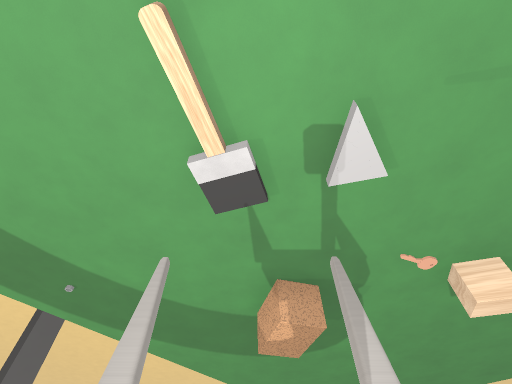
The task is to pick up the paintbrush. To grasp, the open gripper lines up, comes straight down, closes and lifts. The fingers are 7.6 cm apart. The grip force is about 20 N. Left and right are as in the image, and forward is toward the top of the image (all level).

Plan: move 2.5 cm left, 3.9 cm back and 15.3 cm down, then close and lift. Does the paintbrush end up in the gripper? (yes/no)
yes

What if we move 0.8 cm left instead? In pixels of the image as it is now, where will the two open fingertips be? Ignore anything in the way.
[151, 260] and [312, 260]

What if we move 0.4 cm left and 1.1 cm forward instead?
[155, 245] and [325, 245]
